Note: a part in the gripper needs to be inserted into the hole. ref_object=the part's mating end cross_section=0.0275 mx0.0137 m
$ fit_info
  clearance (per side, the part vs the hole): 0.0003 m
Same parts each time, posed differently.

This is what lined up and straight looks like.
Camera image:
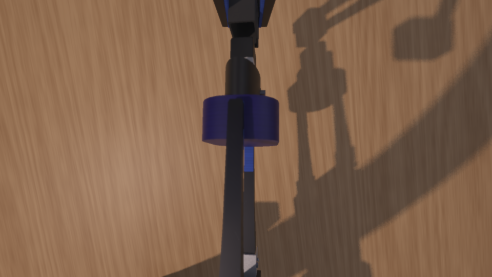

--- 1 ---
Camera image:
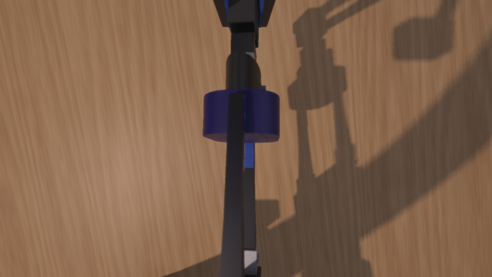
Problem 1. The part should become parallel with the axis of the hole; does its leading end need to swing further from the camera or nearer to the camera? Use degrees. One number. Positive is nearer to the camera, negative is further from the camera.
0
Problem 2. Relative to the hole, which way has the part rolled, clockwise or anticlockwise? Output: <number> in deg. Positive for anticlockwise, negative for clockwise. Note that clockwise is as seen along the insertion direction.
0
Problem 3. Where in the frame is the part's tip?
x=244, y=44
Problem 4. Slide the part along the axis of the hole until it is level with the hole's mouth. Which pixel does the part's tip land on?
x=244, y=36
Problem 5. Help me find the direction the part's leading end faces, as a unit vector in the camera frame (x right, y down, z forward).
[0.01, -0.99, 0.10]

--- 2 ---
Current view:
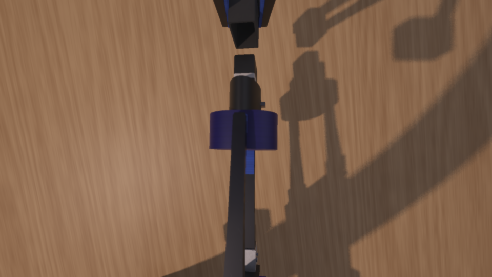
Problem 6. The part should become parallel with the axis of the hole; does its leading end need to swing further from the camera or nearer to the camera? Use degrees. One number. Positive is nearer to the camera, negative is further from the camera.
-2
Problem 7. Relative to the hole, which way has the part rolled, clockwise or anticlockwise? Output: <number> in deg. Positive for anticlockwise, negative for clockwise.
0
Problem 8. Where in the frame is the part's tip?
x=246, y=62
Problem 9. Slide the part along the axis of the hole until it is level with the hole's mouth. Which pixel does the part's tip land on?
x=246, y=47
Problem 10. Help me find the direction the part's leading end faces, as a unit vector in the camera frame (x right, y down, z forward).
[0.01, -1.00, 0.07]

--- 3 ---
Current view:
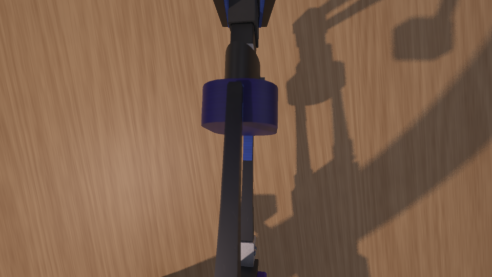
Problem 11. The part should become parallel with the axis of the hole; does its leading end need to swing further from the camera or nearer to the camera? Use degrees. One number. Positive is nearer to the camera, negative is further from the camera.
0
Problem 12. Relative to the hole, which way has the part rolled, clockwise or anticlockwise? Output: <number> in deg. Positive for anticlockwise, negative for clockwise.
0
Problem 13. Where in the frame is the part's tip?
x=244, y=36
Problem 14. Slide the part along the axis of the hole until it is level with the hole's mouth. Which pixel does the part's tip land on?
x=244, y=36
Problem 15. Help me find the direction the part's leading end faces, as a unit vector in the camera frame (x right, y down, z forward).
[0.02, -0.99, 0.10]

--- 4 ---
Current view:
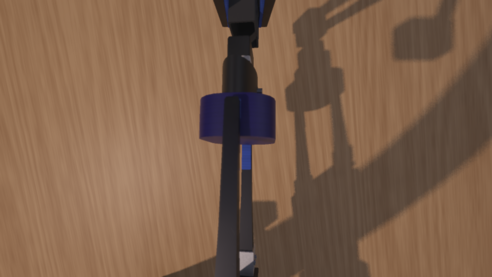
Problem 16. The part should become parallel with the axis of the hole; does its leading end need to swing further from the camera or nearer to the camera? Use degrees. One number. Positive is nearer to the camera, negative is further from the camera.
0
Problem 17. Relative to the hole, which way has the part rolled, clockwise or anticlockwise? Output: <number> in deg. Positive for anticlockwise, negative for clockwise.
0
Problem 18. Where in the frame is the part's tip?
x=241, y=47
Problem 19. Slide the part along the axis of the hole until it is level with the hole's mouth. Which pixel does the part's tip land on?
x=241, y=37
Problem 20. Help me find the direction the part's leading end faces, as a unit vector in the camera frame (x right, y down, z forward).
[0.01, -0.99, 0.10]

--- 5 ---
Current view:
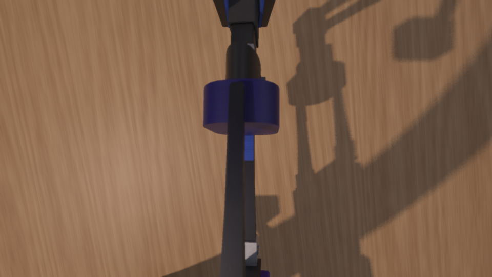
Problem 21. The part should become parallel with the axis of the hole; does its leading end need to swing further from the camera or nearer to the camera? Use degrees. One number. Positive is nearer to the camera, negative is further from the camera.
0
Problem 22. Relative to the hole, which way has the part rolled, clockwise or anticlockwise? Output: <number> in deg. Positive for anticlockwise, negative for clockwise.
0
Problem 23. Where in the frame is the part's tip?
x=244, y=36
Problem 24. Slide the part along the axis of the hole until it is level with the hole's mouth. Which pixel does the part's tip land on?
x=244, y=36
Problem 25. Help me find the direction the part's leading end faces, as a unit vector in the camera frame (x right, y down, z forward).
[0.01, -1.00, 0.10]

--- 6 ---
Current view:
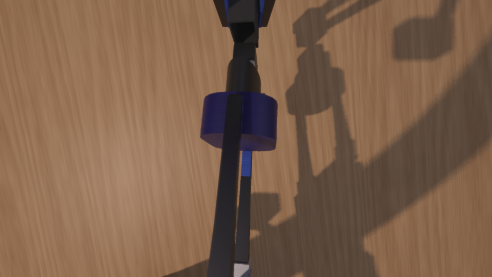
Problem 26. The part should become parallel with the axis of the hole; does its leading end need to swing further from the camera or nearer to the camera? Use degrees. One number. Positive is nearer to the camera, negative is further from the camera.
6
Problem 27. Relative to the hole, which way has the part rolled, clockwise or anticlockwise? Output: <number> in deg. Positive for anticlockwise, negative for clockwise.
0
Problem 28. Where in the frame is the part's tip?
x=246, y=54
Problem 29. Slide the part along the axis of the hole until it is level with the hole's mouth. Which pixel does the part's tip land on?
x=246, y=42
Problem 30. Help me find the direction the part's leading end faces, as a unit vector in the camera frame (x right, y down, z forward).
[0.06, -0.98, 0.20]
